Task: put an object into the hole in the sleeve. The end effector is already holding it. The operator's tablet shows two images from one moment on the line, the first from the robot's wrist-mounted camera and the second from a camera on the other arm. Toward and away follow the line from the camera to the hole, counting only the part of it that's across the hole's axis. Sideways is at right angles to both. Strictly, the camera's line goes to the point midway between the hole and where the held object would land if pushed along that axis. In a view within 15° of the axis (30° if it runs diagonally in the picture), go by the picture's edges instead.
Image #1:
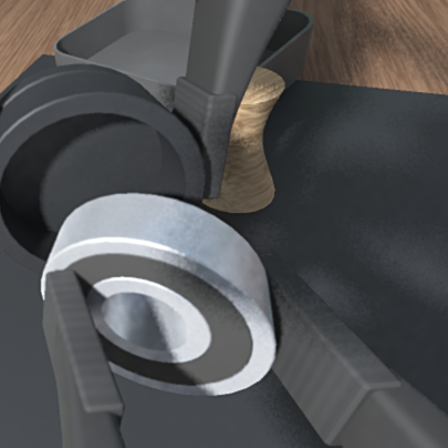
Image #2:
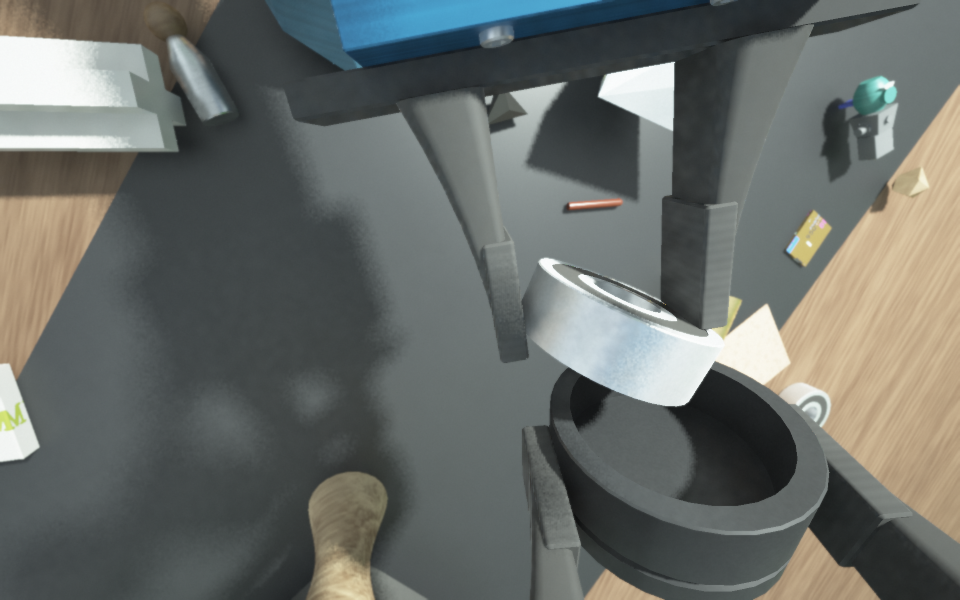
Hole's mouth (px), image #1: (89, 197)
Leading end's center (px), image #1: (151, 270)
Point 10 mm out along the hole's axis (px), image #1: (101, 224)
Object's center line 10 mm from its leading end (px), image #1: (145, 306)
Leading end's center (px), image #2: (598, 347)
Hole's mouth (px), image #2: (671, 412)
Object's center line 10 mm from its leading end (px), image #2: (618, 310)
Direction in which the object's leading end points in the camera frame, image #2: [-0.35, 0.89, 0.30]
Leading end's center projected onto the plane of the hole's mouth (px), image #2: (595, 378)
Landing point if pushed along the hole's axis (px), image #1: (137, 242)
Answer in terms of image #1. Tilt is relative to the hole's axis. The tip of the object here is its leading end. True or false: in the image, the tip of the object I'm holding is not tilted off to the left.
True
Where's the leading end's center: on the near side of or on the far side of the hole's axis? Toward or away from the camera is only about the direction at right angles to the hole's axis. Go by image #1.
Far side
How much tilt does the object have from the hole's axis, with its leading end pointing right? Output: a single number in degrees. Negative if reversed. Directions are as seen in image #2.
-18
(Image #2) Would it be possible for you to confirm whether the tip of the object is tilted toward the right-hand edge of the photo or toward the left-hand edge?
It is tilted toward the left-hand edge.
